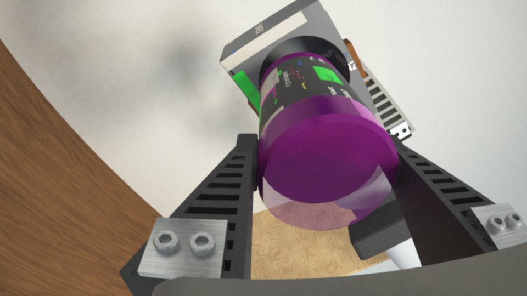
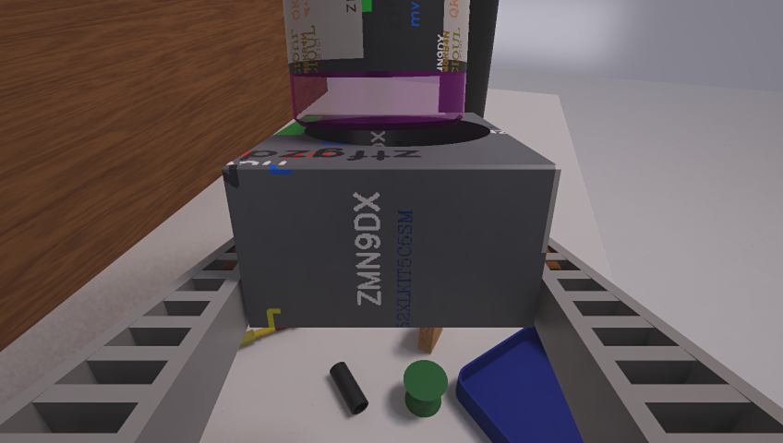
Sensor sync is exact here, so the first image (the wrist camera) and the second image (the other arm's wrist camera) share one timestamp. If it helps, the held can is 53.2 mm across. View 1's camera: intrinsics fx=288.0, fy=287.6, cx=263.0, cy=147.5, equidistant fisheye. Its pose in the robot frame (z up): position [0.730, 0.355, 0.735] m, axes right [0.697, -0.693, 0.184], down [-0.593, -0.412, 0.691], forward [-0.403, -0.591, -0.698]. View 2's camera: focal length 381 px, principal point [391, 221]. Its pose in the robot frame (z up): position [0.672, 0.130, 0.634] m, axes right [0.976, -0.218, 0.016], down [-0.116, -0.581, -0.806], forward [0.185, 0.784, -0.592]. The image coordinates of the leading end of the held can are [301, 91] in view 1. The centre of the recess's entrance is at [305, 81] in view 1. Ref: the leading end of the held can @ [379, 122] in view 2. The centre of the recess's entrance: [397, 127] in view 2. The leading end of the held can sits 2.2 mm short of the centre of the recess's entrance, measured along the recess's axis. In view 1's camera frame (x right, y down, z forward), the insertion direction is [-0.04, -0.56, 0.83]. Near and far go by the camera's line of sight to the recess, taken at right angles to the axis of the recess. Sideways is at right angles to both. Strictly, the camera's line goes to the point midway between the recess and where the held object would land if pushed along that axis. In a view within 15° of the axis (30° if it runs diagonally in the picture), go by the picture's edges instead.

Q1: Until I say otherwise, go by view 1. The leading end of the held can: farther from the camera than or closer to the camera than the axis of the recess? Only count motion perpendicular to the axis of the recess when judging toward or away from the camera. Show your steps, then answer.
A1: View 1: leading end at [301, 91], recess at [305, 81]
View 2: leading end at [379, 122], recess at [397, 127]
Let g be the gap along the axis, d the offset away from view 1's camera, and s the offset to the right in view 1
s ≈ -5.2 mm
In view 1 it looks 4.8 mm out along the axis: 0.39 g + 0.92 d + 0.03 s = 4.8
In view 2 it looks 1.6 mm out along the axis: 0.99 g - 0.16 d - 0.02 s = 1.6
Solving: g = 2.2 mm, d = 4.4 mm
So: farther

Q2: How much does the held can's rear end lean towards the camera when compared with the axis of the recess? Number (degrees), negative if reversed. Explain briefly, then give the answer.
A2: If it were straight, the held can would be seen about 25° from end-on
It's seen about 21° from end-on
Its rear end leans 25 - 21 = 4° closer to the camera, so its leading end points farther from the camera
So: 4

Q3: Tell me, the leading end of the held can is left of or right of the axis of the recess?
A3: left
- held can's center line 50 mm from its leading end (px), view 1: [313, 126]
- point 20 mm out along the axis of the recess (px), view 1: [311, 93]
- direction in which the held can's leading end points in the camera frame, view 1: [0.00, -0.52, 0.86]
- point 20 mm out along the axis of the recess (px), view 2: [397, 62]
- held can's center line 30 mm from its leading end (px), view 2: [377, 17]
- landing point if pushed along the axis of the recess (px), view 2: [379, 129]
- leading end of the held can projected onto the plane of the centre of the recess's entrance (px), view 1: [300, 90]
